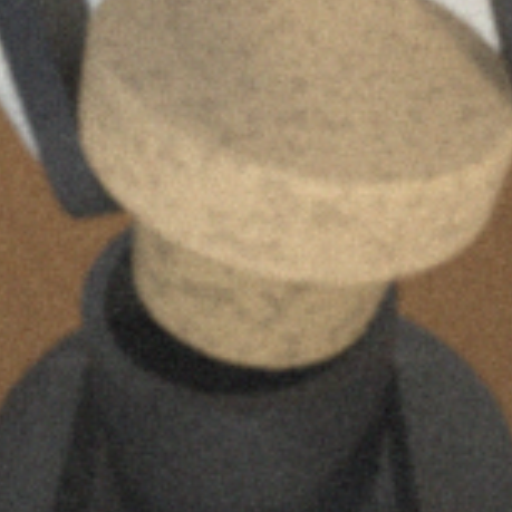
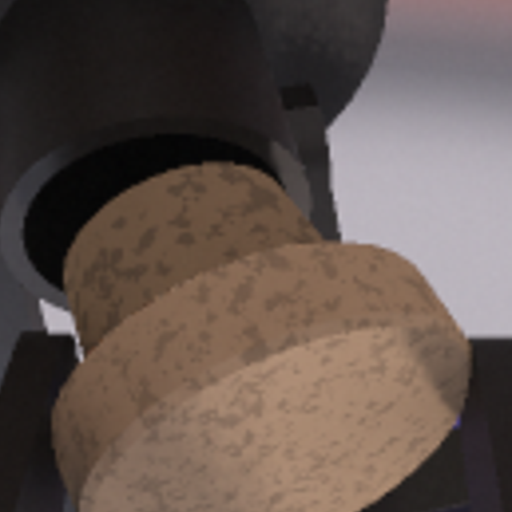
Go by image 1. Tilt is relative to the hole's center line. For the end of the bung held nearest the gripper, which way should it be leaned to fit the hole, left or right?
left
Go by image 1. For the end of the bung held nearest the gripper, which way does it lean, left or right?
right
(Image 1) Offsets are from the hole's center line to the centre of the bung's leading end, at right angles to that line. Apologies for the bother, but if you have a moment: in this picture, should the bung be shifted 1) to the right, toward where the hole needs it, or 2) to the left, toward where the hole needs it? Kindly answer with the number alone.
2
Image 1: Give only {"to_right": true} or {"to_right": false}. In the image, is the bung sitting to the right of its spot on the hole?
{"to_right": true}
